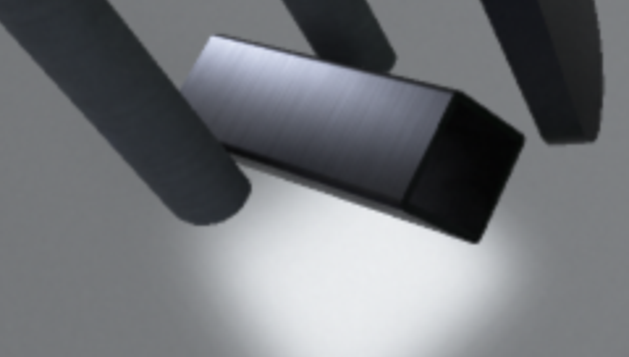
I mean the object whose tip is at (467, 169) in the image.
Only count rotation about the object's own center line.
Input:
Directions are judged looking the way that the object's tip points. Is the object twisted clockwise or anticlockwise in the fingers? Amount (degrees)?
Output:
23 deg clockwise
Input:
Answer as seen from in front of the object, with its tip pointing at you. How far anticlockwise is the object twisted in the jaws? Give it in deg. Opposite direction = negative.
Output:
23
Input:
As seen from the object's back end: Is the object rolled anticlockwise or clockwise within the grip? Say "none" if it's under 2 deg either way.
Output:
Clockwise
